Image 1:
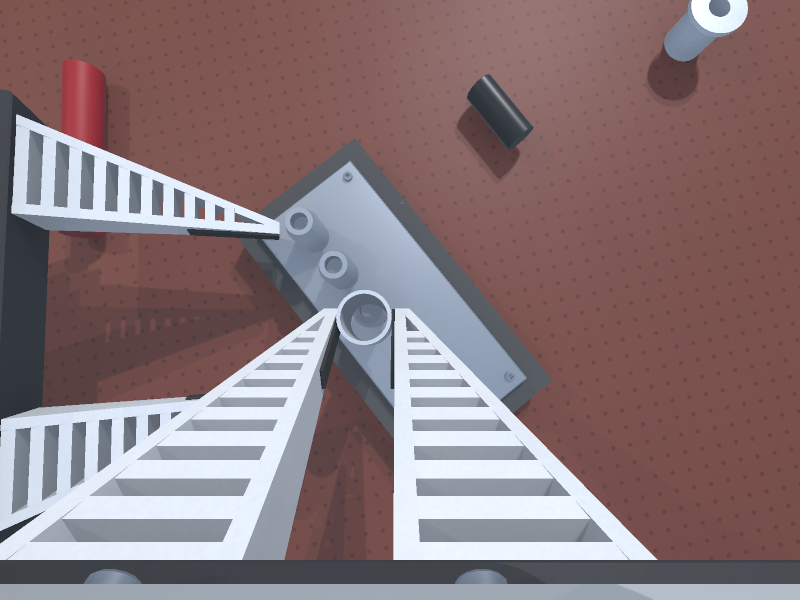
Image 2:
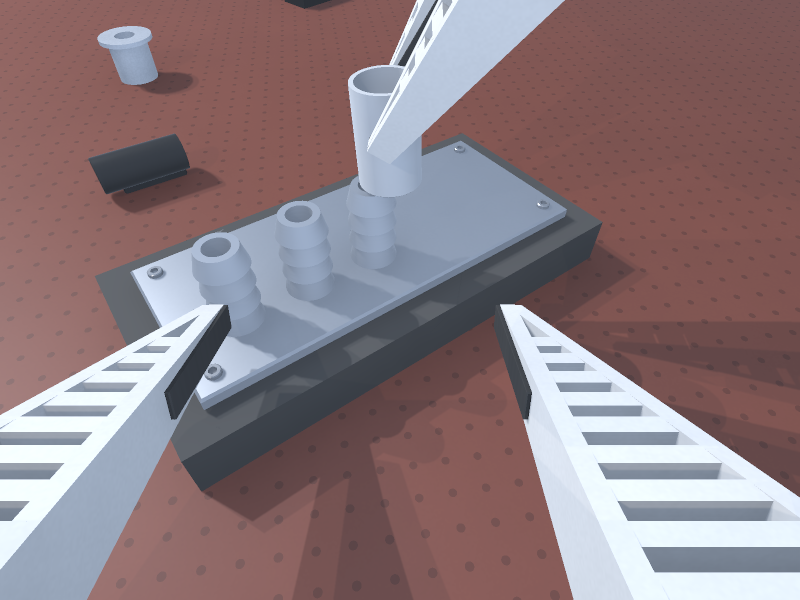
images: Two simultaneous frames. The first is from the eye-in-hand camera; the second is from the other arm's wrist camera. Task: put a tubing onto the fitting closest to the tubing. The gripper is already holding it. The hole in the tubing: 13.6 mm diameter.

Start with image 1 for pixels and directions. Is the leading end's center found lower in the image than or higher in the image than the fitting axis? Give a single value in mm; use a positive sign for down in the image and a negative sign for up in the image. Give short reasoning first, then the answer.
Leading end at [370, 323], fitting at [368, 308]
Gap along the axis ≈ 1.1 mm
Pushed straight on, it lands at [370, 323]
Its miss has a component of 14.1 px down in the image
Scale that way ≈ 2.78 px/mm
Offset = 14.1 / 2.78 = 5.1 mm
Answer: 5.1

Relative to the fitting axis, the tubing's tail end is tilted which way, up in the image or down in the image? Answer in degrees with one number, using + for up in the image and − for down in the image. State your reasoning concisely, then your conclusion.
Leading end at [370, 323]
20 mm back along its center line: [365, 318]
If it were straight, that would be at [364, 322]
The difference has a component of 3.4 px up in the image
At about 3.33 px/mm, that's 3.4 / 3.33 = 1.0 mm
Its tail end leans asin(1.0 / 20) = 3° that way, so its leading end points down in the image
Answer: 3
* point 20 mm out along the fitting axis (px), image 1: [362, 305]
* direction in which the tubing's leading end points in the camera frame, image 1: [0.00, 0.12, 0.99]
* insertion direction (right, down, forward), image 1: [0.01, 0.07, 1.00]
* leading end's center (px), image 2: [390, 179]
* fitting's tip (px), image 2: [370, 184]
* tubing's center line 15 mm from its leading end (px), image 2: [387, 124]
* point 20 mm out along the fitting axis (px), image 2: [367, 109]
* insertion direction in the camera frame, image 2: [-0.01, 0.68, 0.73]
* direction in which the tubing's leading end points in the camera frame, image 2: [0.04, 0.69, 0.72]
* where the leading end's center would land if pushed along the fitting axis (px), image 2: [390, 183]

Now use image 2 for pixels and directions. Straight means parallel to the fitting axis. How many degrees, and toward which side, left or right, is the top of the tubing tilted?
3 degrees, left

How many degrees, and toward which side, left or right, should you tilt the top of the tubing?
3 degrees, right
